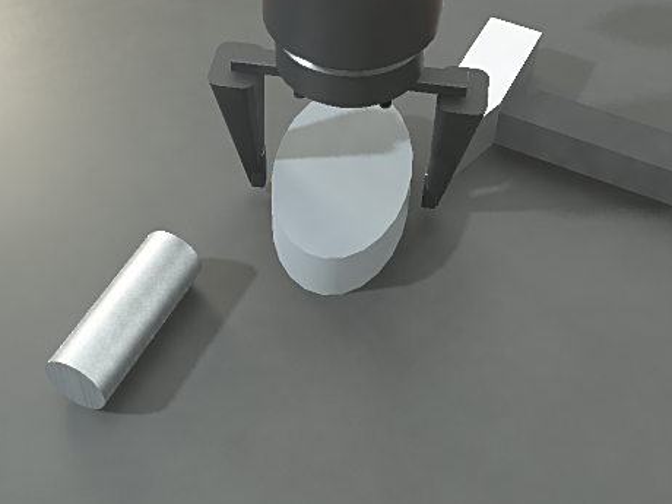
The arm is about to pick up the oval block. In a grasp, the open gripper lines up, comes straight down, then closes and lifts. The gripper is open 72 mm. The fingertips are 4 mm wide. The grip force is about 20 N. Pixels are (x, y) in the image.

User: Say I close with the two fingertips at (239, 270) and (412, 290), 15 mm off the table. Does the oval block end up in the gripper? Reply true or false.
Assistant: false
